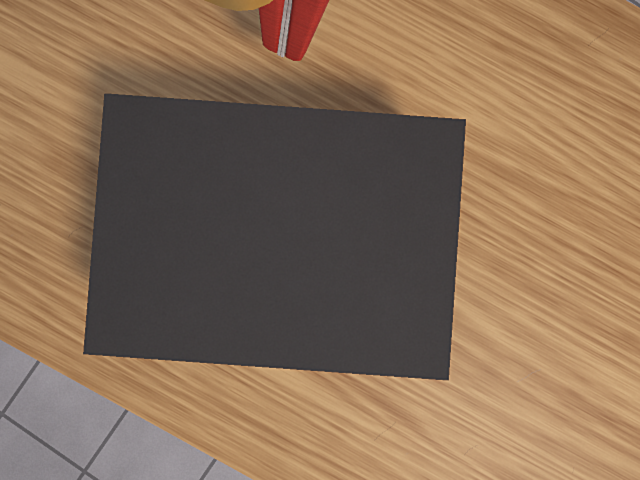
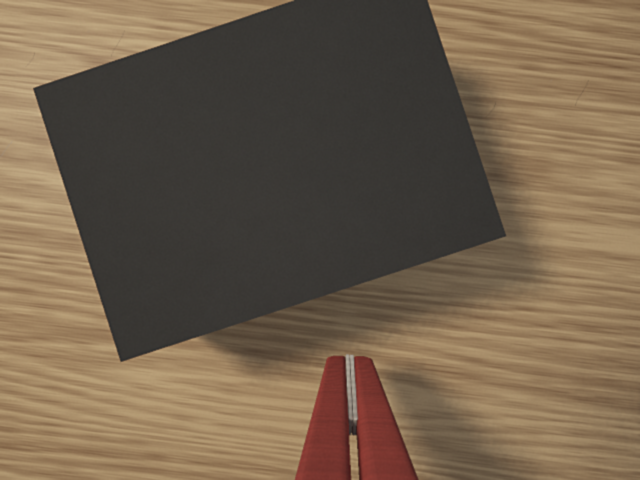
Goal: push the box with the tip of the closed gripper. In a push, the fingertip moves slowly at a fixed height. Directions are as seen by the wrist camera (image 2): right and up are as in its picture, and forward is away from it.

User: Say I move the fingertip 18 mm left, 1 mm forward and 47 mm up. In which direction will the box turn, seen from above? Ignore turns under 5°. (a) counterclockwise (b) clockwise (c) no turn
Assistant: c

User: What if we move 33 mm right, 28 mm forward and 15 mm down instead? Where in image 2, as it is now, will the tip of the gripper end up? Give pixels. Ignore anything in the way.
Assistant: (417, 375)

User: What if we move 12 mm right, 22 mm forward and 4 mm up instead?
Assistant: (372, 336)

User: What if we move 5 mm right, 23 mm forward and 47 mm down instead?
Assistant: (357, 453)

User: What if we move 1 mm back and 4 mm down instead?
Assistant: (349, 374)
